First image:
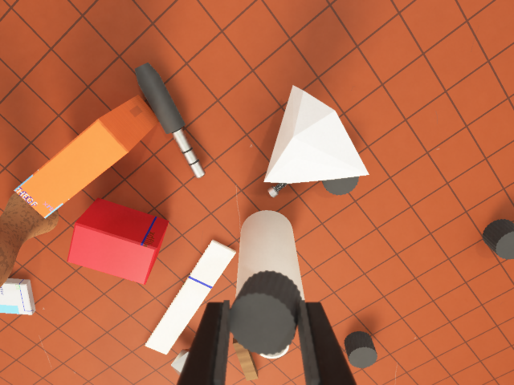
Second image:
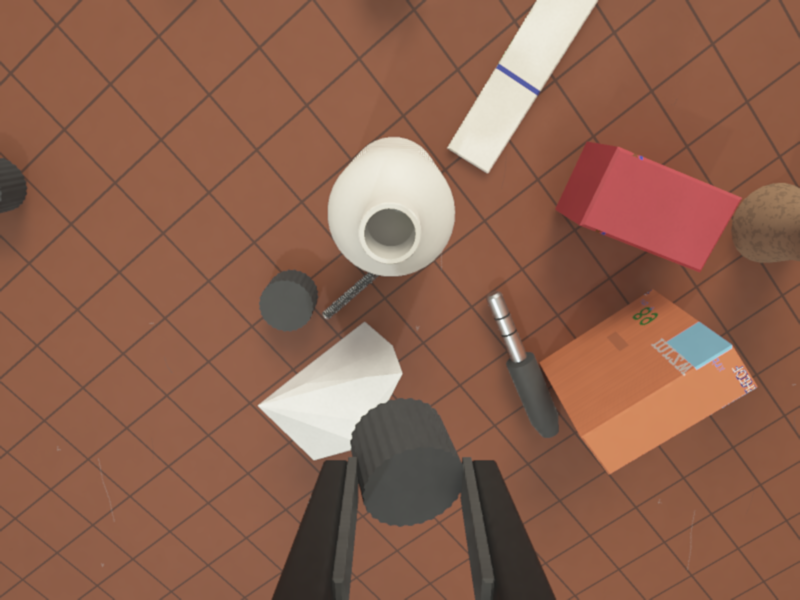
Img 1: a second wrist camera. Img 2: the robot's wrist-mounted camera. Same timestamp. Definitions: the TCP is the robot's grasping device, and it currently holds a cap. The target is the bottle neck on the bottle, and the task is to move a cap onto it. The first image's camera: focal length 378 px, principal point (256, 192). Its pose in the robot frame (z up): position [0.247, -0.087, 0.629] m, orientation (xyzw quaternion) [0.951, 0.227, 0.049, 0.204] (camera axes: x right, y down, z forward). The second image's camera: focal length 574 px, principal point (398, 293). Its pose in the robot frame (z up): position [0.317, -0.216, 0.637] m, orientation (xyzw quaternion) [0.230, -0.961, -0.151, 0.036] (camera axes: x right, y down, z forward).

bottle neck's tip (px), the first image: (272, 346)
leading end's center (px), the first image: (271, 298)
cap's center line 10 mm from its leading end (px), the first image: (264, 315)
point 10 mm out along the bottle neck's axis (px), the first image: (273, 366)
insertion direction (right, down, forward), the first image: [0.00, -0.41, 0.91]
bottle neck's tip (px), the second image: (389, 234)
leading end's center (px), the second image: (397, 436)
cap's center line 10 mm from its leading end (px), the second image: (408, 470)
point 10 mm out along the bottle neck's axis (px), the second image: (389, 244)
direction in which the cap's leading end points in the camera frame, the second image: [-0.23, -0.45, 0.86]
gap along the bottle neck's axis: 17.8 mm
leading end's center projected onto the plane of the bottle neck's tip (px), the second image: (397, 396)
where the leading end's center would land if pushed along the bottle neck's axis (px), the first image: (269, 266)

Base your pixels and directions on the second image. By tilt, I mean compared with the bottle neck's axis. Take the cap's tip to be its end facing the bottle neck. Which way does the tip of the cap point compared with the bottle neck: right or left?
Left

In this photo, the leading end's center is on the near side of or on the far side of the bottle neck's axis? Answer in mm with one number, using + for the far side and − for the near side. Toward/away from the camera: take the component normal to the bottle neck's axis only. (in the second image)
39.2

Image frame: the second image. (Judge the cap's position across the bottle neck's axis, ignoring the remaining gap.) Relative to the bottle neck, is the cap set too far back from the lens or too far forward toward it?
Too far back from the lens, 39.2 mm.

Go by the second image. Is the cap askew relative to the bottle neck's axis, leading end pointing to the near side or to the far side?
near side

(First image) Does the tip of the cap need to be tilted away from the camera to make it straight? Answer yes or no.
no

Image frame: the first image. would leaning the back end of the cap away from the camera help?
yes
